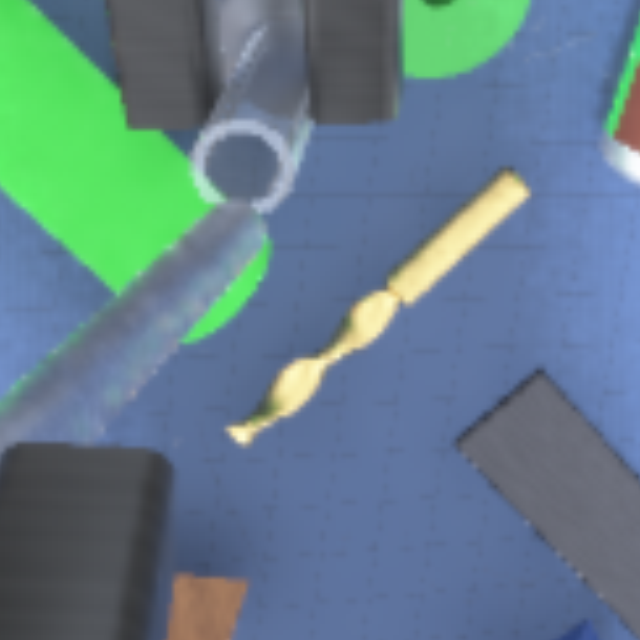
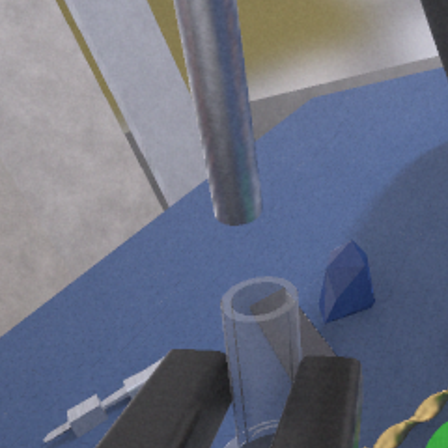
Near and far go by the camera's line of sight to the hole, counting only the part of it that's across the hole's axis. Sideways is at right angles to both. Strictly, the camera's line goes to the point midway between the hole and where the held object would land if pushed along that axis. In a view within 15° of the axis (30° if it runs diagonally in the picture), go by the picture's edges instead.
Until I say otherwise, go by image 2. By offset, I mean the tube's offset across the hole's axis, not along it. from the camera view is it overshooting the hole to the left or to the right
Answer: to the left
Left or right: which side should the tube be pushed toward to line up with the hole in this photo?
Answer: right
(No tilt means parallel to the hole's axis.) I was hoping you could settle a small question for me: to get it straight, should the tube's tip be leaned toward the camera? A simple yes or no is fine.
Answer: Yes
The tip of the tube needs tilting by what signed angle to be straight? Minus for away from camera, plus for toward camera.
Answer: +13°
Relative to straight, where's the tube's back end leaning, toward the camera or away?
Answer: It's leaning toward the camera.
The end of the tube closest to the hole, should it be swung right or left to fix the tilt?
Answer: It should be swung left.
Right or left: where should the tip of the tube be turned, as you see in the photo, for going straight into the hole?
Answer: left
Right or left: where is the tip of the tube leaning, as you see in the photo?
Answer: right
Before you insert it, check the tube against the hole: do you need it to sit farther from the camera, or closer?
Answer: Closer
